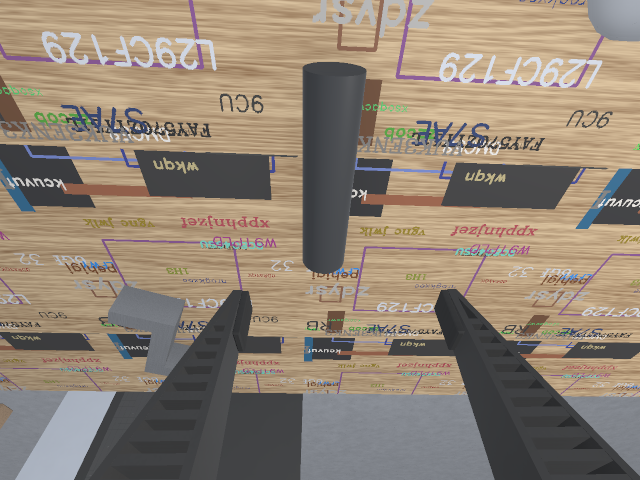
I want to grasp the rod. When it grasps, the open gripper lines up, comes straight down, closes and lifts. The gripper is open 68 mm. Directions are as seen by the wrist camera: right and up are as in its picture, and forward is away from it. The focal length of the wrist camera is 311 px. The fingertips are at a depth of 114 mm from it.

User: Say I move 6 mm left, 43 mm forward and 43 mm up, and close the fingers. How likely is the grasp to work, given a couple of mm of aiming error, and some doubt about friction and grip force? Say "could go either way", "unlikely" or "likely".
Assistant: unlikely

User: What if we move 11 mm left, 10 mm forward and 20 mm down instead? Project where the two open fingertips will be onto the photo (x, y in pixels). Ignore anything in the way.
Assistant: (228, 345) and (399, 343)

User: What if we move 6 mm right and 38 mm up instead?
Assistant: (267, 195) and (453, 195)
